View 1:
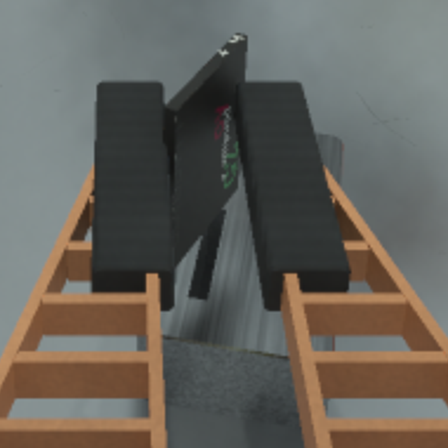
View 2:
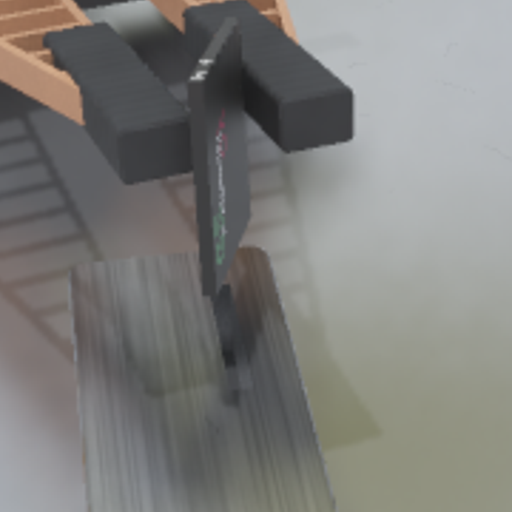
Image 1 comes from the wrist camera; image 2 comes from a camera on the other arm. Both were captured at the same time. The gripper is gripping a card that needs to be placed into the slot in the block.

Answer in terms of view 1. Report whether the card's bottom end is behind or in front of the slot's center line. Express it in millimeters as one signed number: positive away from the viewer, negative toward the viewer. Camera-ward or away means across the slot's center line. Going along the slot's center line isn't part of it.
-6
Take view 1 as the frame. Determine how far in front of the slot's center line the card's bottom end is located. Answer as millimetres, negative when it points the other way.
6
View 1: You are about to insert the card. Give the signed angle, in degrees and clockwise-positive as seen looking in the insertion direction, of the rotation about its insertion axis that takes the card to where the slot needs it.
-19°
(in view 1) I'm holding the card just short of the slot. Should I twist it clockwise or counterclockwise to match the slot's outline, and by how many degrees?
Counterclockwise, 19 degrees.
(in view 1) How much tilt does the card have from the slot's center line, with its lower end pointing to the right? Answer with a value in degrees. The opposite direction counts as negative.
0
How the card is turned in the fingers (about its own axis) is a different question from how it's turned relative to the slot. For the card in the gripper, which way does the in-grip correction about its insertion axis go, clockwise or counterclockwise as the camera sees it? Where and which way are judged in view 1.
counterclockwise
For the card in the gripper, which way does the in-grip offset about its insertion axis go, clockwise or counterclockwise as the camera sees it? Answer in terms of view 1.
clockwise
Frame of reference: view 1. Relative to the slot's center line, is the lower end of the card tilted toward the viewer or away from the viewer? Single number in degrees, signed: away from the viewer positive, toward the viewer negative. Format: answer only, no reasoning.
5
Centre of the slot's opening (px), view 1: (208,251)
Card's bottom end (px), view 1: (200,227)
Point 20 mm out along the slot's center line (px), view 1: (214,155)
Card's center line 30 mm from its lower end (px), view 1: (207,79)
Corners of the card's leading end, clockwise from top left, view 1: (227,185), (237,189), (171,274), (159,269)
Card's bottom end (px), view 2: (227,255)
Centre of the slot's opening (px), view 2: (229,334)
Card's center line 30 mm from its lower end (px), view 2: (215,61)
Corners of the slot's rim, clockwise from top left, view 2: (207,285), (230,283), (253,388), (229,390)
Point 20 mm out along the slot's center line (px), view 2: (224,217)
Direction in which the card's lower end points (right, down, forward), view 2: [0.09, 0.79, 0.61]
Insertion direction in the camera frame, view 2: [0.09, 0.73, 0.68]
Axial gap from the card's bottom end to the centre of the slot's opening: 10 mm
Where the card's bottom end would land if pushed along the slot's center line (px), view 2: (230,308)
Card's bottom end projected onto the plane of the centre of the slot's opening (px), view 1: (198,273)
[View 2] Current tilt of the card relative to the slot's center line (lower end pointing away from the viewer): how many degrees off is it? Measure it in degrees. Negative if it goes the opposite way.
-5
